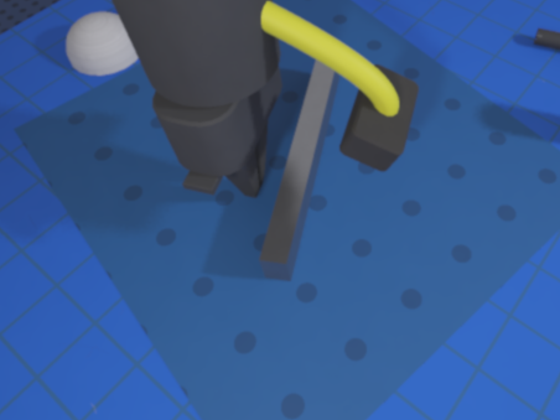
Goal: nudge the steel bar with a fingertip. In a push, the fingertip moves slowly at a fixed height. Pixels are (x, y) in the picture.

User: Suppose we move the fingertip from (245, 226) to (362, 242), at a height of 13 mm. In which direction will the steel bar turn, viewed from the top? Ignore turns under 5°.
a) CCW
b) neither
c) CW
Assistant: a
